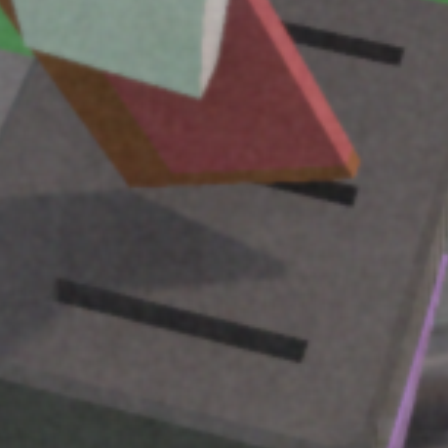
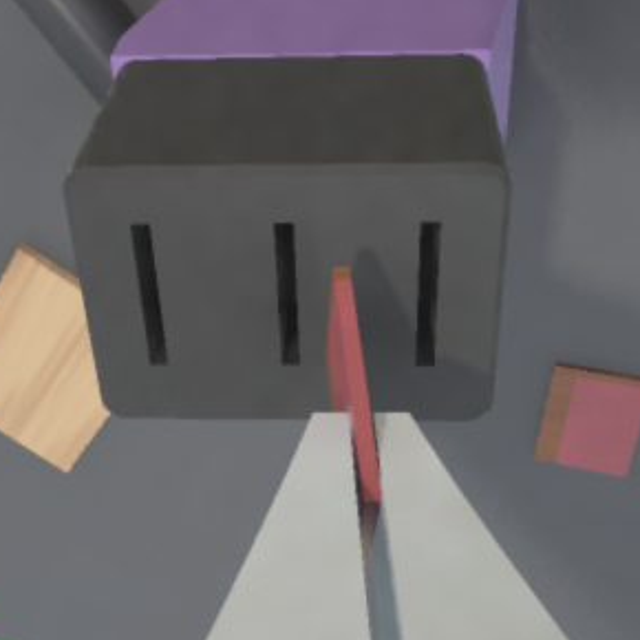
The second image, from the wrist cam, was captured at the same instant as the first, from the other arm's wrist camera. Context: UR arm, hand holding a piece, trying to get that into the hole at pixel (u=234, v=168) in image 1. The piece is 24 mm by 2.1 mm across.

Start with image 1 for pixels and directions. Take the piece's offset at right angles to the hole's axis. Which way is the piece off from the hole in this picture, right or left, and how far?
Right, 0.8 mm
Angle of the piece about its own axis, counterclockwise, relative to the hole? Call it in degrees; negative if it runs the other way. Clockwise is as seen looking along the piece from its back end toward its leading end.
-2
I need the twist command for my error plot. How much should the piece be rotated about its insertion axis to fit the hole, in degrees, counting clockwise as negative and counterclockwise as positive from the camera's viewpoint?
2°
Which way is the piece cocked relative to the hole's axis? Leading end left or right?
right
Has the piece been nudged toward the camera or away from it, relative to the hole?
Toward it
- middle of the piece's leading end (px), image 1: (241,176)
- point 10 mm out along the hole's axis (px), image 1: (241,96)
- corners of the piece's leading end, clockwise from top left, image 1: (137,172), (360,161), (354,180), (130,189)
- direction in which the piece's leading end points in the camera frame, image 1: [0.46, 0.51, 0.72]
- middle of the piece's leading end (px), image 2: (336,312)
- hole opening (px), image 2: (287,297)
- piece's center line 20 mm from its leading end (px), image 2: (354,446)
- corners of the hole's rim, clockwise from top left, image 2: (273,222), (293,222), (300,365), (281,365)
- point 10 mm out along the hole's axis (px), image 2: (282,337)
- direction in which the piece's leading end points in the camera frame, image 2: [-0.09, -0.87, 0.48]
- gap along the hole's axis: 7.2 mm
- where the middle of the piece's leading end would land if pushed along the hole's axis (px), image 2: (337,284)
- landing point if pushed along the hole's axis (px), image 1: (236,226)
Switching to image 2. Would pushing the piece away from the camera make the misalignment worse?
No
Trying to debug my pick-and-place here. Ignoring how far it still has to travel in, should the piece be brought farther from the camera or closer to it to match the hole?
Farther
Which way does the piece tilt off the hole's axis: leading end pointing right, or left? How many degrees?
10° left
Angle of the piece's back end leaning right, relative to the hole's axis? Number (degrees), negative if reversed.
10
